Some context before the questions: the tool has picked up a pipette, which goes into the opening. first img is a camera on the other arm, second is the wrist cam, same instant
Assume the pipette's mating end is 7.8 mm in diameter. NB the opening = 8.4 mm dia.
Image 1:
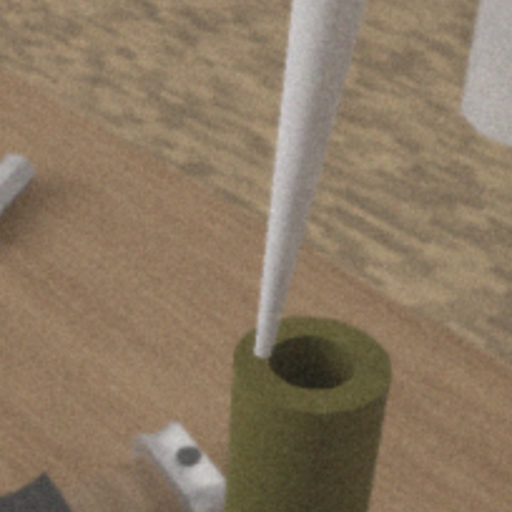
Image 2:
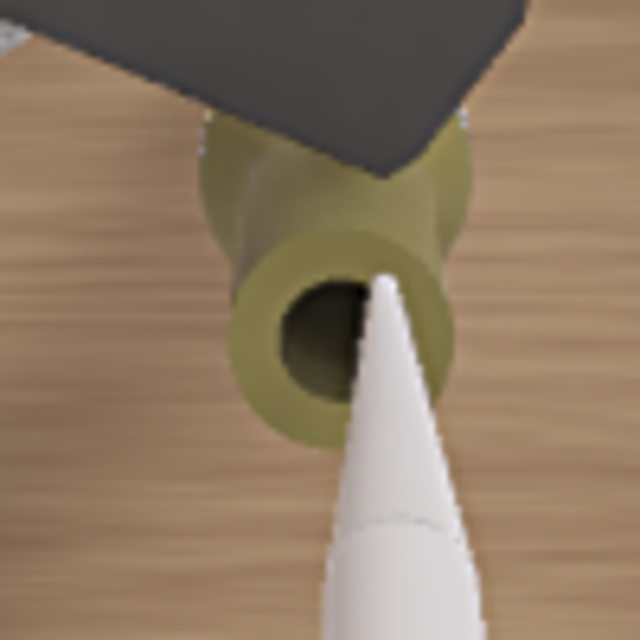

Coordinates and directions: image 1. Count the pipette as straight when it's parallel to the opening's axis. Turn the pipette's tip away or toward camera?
away
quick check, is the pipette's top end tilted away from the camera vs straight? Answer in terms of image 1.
yes
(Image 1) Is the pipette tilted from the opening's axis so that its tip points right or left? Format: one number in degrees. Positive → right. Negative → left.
-5
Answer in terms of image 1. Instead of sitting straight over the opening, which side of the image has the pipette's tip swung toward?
Left
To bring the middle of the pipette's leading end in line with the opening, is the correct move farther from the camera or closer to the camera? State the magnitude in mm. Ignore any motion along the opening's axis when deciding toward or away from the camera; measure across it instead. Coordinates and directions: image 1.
1.0 mm farther
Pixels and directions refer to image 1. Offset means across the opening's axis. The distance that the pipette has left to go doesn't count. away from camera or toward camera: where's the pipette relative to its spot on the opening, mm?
toward camera, 1.0 mm
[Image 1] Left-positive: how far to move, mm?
-4.7 mm
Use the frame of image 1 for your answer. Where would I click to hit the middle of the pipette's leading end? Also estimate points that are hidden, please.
[262, 353]
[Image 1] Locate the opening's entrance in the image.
[311, 362]
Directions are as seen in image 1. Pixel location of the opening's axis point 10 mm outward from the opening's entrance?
[322, 274]
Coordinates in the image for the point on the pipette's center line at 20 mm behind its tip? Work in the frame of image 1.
[299, 158]
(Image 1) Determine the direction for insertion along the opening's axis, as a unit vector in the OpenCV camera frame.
[0.02, 0.79, 0.62]
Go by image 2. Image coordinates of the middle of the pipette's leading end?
[383, 286]
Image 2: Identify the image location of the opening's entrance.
[341, 340]
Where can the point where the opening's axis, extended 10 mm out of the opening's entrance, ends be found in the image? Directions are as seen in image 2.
[342, 373]
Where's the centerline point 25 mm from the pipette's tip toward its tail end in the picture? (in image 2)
[391, 419]
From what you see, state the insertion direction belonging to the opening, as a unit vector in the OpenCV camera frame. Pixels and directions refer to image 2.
[0.00, -0.15, 0.99]
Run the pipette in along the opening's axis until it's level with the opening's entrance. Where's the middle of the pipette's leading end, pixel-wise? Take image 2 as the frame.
[383, 282]
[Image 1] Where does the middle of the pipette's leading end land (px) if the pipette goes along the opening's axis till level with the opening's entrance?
[262, 363]
